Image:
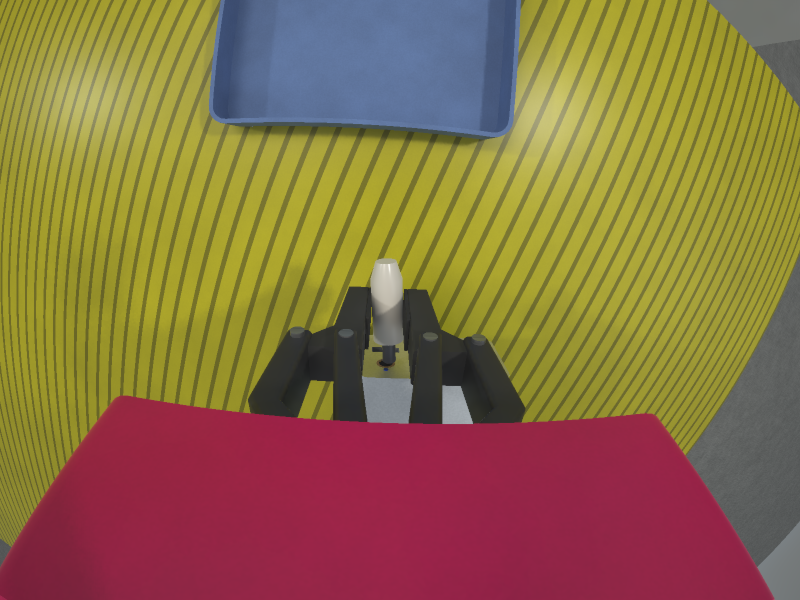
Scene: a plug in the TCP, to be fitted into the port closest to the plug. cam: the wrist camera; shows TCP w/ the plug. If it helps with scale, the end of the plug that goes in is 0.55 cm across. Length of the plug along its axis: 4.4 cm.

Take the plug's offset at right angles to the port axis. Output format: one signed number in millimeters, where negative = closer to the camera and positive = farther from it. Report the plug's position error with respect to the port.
-2.2
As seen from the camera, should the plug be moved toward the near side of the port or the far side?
far
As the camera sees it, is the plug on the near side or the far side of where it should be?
the near side
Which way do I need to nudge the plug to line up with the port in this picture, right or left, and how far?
Left, 1.5 mm
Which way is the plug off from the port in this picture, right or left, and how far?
Right, 1.5 mm
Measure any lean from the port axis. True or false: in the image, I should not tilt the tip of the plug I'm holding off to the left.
False
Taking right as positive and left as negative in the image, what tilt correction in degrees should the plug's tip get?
-4°
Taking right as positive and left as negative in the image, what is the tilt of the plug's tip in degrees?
4°
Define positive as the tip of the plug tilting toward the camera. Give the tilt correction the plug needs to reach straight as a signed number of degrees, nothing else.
2
